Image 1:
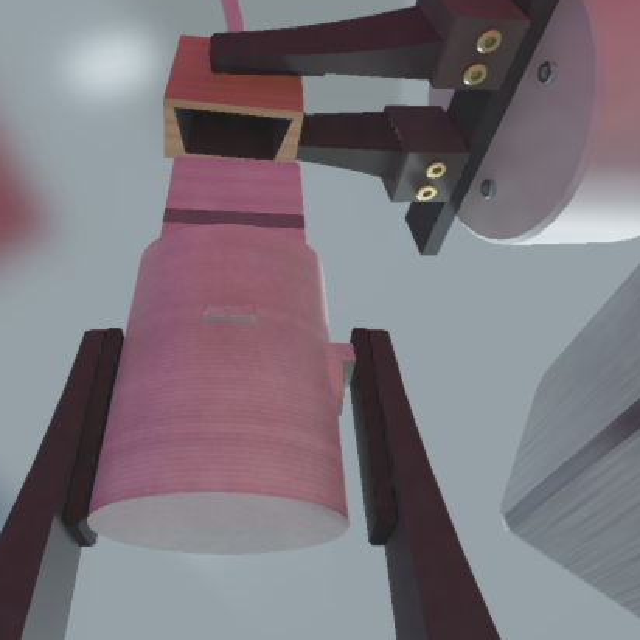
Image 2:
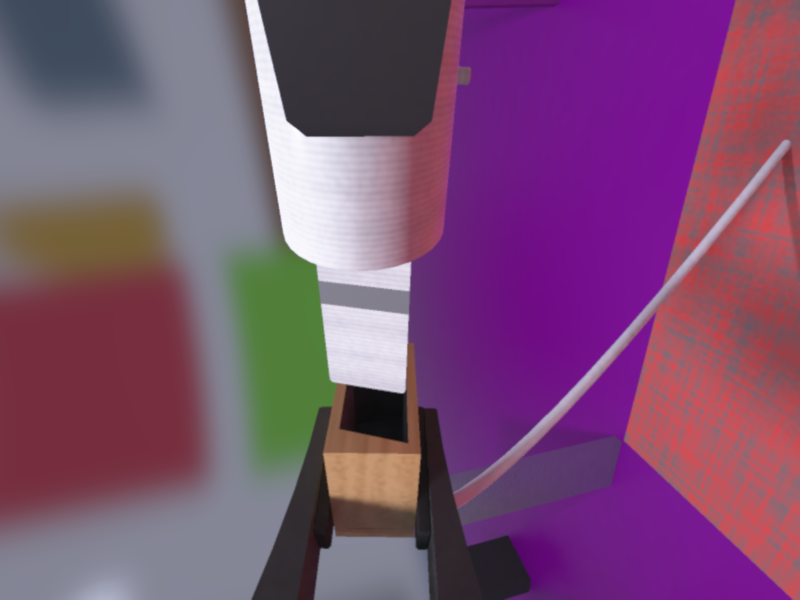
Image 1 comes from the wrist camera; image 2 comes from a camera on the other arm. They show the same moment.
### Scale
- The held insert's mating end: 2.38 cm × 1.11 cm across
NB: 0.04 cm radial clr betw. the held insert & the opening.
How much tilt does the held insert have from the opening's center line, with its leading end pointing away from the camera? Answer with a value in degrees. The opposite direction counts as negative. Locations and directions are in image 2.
1
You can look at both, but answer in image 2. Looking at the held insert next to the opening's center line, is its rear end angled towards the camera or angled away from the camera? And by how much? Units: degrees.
towards, 1°
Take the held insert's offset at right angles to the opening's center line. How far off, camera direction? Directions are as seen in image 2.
1.7 mm too close to the camera.
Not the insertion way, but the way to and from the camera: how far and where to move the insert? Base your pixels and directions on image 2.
1.7 mm farther from the camera
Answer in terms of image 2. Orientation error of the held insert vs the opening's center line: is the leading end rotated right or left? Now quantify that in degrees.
0°
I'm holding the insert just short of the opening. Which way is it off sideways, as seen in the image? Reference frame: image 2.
Left.
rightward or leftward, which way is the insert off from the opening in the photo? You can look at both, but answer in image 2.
leftward
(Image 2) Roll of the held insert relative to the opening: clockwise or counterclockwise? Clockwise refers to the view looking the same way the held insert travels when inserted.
counterclockwise
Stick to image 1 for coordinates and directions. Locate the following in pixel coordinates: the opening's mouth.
(231, 135)
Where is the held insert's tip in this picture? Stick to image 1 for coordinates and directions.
(236, 179)
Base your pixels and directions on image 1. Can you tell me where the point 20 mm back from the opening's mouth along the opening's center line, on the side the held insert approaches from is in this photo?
(224, 201)
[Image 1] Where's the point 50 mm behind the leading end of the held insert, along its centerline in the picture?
(224, 432)
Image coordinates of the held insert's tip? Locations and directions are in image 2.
(369, 343)
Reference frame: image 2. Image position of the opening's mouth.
(376, 388)
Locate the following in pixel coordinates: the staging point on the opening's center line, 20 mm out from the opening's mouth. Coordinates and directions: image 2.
(374, 301)
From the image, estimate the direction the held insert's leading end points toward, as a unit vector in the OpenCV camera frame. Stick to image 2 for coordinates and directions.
[-0.01, 0.83, 0.56]
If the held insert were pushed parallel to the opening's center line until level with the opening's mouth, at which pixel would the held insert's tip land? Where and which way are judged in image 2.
(370, 395)
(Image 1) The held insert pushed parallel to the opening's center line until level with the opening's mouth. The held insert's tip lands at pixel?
(239, 140)
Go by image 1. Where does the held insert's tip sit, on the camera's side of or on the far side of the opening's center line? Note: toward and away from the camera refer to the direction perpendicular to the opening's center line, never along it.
far side
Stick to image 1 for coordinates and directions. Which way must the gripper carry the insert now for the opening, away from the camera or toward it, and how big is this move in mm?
Toward the camera, 0.9 mm.
